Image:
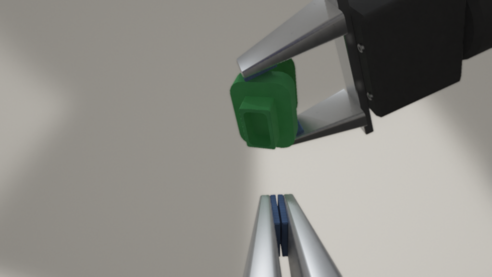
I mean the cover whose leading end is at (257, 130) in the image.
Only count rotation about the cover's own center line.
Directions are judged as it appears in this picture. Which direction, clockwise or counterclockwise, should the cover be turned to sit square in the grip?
counterclockwise

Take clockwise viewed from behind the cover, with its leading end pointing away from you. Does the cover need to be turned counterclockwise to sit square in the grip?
no
